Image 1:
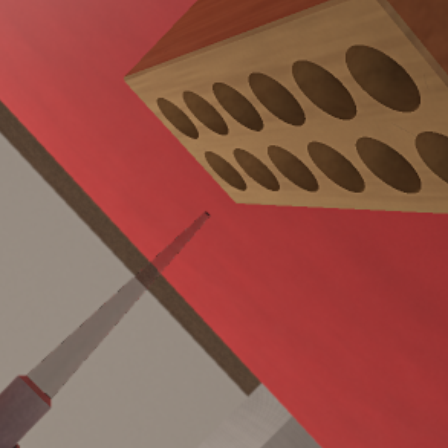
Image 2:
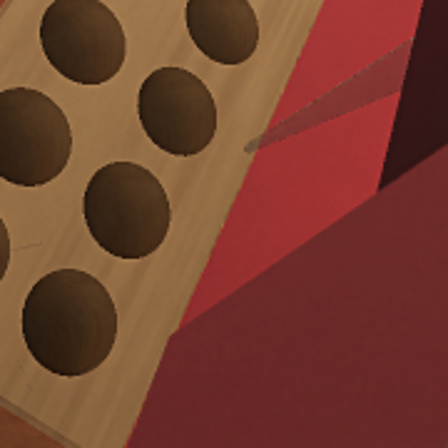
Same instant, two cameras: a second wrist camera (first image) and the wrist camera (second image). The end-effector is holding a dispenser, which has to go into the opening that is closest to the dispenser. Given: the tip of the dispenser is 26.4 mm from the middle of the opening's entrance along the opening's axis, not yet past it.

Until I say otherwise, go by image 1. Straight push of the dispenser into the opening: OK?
Yes. It's lined up and straight, so slide it straight in.
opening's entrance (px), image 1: (323, 90)
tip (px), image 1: (207, 213)
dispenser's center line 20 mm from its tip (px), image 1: (119, 304)
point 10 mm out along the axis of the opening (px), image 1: (278, 137)
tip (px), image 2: (247, 148)
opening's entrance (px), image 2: (127, 209)
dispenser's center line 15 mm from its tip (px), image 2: (326, 107)
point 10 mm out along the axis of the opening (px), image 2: (172, 186)
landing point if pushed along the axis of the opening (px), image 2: (123, 213)
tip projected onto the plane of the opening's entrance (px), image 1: (327, 91)
